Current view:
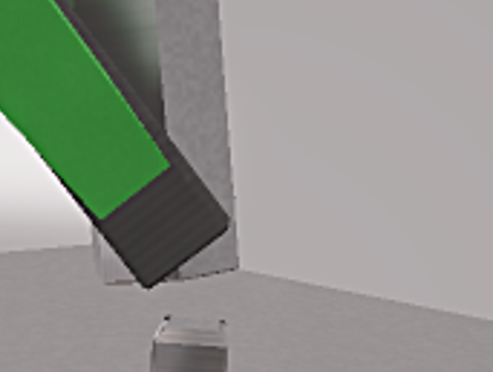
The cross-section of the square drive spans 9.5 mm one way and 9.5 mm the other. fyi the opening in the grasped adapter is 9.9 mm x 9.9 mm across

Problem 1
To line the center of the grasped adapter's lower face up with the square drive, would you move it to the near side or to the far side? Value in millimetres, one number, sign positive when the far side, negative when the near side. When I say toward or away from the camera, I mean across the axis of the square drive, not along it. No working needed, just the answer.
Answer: -2
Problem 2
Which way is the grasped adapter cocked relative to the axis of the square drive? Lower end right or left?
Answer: Right
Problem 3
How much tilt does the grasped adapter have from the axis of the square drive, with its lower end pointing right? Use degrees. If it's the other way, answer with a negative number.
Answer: 9
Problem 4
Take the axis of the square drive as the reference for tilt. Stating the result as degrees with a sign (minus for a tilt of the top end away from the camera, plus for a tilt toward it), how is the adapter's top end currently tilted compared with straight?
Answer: -3°
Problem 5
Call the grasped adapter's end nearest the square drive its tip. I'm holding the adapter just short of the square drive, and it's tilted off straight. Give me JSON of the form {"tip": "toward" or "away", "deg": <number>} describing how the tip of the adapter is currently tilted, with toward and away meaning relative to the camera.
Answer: {"tip": "toward", "deg": 3}
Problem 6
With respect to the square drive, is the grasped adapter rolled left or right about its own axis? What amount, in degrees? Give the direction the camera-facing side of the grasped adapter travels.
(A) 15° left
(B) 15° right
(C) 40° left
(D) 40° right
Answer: A
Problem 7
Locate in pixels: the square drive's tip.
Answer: (193, 323)
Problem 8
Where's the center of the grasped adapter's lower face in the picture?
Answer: (166, 272)
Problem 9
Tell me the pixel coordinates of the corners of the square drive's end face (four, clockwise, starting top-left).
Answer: (165, 314), (224, 319), (223, 332), (160, 328)
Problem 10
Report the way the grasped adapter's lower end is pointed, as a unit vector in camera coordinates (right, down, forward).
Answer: [0.08, 0.97, 0.22]
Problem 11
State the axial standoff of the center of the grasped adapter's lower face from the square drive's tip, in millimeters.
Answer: 6 mm
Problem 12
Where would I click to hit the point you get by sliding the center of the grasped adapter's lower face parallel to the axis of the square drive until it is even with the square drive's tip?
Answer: (163, 318)
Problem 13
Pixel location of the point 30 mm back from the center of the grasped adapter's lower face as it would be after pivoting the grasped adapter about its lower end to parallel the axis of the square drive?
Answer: (180, 25)
